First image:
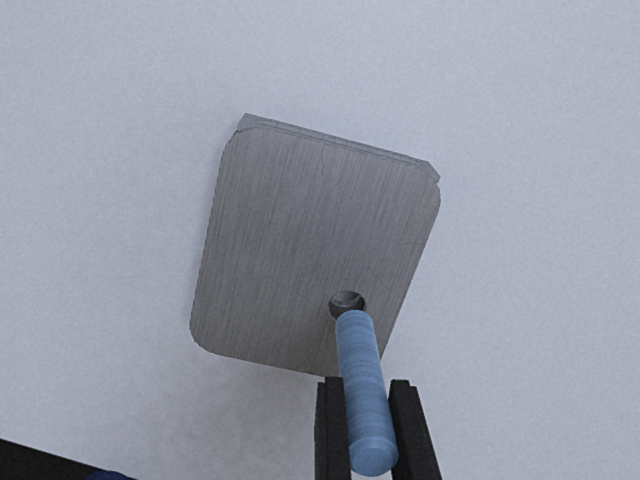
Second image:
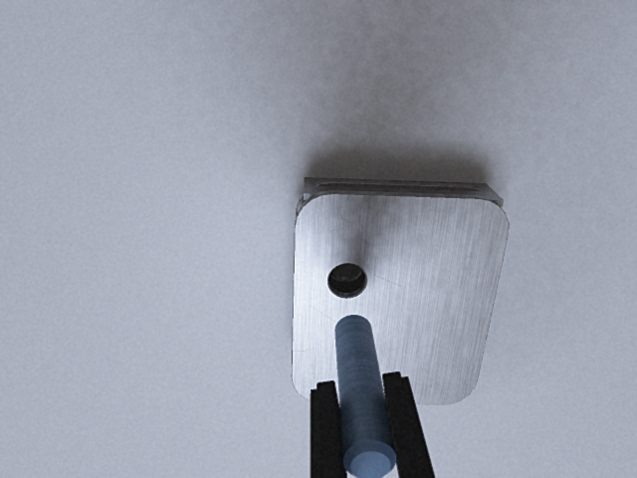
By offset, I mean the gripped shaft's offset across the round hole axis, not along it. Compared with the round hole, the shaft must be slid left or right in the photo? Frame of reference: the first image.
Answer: Left
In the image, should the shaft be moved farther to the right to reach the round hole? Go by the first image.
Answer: No
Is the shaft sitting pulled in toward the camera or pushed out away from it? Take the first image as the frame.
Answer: Pulled in toward the camera, 8.0 mm.
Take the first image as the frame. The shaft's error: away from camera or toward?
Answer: Toward the camera.
